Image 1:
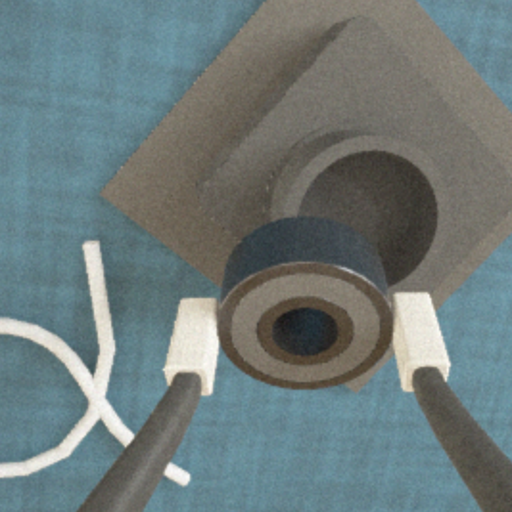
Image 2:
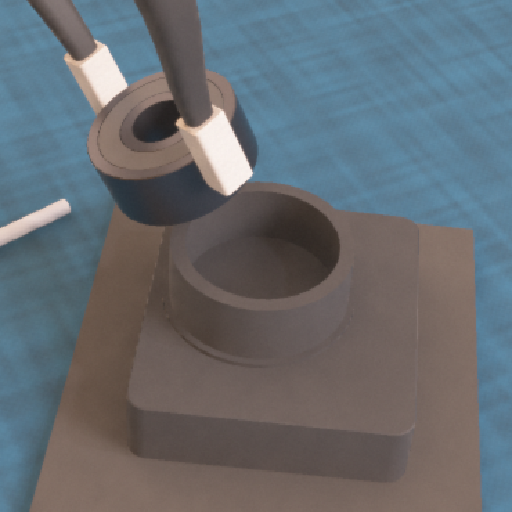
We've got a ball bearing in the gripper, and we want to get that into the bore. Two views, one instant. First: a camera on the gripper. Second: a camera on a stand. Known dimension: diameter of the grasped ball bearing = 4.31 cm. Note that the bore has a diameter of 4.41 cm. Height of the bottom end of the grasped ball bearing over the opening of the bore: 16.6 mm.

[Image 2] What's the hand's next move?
Tilt the ball bearing's back end 22° right and 4° farther from the camera, pivoting on its leading end. Move the ball bearing 22.9 mm right and 11.6 mm closer to the camera. Then slide it straight in.
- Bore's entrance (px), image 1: [368, 224]
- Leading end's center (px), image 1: [303, 283]
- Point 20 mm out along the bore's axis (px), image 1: [392, 243]
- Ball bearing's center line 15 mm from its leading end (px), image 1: [304, 321]
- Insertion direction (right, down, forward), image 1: [-0.19, -0.29, 0.94]
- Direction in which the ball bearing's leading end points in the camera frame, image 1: [0.01, -0.59, 0.80]
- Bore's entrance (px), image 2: [263, 242]
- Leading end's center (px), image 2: [185, 167]
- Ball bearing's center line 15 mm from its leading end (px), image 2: [165, 130]
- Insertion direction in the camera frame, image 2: [-0.10, 0.75, 0.65]
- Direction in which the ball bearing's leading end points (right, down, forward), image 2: [0.27, 0.67, 0.69]
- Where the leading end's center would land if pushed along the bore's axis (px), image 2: [184, 211]
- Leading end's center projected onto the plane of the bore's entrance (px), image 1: [291, 263]
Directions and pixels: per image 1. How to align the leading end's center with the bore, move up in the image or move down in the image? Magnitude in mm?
Up, 10.9 mm
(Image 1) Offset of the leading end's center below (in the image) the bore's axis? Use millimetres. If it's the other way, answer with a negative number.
10.9
